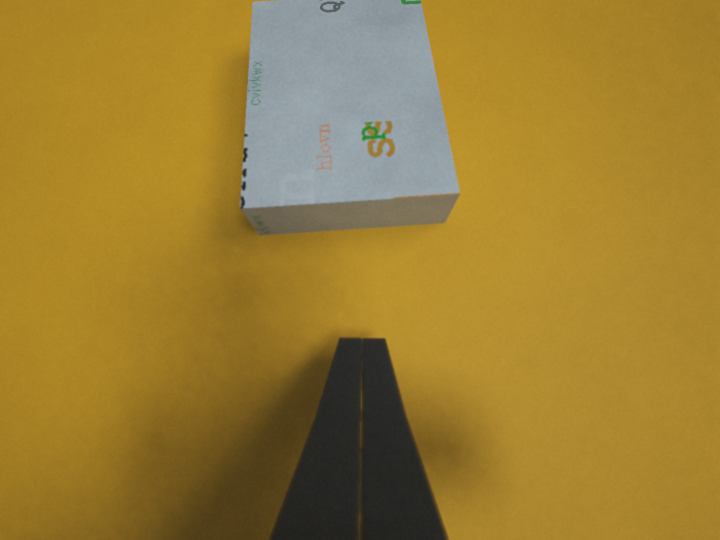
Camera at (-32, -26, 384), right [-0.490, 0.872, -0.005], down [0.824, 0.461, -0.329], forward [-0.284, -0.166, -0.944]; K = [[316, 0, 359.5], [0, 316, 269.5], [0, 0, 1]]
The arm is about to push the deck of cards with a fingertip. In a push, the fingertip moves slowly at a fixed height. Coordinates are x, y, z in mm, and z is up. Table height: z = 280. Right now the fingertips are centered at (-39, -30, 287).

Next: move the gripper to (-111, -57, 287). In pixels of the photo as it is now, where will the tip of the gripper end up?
(391, 142)

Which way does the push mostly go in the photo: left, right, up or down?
up

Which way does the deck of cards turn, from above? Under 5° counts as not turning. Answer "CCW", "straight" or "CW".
CCW

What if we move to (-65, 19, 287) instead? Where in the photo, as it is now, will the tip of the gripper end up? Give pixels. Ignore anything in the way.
(552, 357)

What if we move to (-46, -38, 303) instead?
(347, 304)
